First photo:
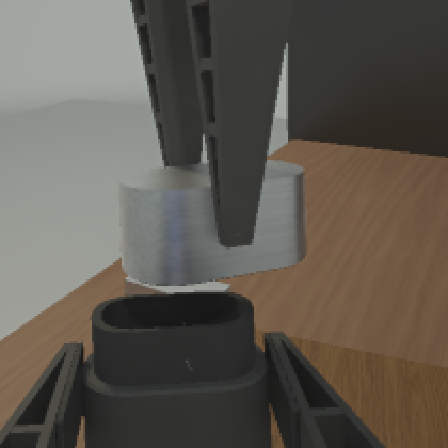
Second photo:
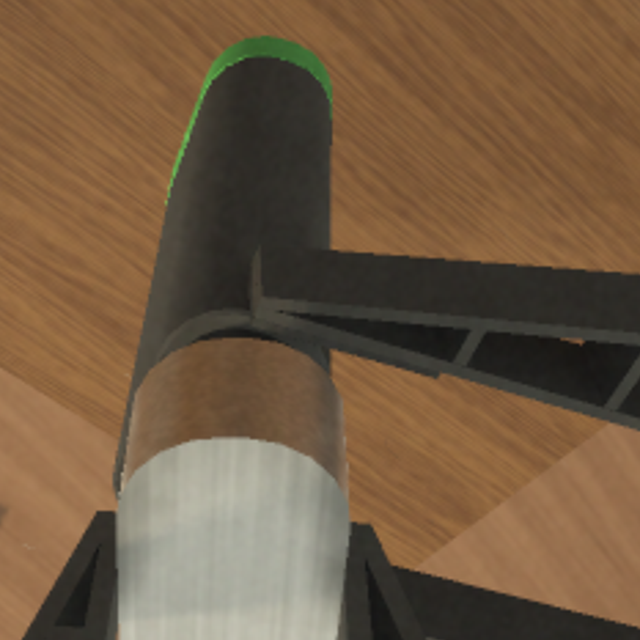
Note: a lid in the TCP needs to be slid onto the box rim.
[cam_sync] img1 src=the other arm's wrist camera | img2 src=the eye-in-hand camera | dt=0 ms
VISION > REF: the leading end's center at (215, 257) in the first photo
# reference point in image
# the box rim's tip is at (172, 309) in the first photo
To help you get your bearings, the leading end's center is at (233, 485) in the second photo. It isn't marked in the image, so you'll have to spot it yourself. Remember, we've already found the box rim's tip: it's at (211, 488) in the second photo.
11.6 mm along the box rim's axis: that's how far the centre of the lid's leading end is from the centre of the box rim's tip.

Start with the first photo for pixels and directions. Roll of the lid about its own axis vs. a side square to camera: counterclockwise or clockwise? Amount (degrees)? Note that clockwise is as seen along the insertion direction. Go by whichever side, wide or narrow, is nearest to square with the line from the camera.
23.1° counterclockwise
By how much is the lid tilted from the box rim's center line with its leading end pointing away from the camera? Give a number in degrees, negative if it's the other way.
+1.4
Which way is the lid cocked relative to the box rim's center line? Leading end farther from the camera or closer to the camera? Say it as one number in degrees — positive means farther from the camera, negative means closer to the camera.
+1.4
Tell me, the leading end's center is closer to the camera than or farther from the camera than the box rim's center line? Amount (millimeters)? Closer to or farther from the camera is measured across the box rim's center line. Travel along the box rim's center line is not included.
0.4 mm farther
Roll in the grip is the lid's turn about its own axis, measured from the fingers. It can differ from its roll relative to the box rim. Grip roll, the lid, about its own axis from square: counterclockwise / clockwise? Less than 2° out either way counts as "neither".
neither
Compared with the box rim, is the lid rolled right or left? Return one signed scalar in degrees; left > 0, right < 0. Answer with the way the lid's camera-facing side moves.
-17.9
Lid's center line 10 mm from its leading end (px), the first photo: (213, 213)
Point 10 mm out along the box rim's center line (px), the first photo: (170, 266)
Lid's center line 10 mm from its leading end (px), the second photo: (231, 537)
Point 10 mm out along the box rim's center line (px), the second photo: (206, 536)
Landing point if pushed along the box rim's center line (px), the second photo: (238, 430)
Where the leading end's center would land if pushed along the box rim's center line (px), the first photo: (217, 307)
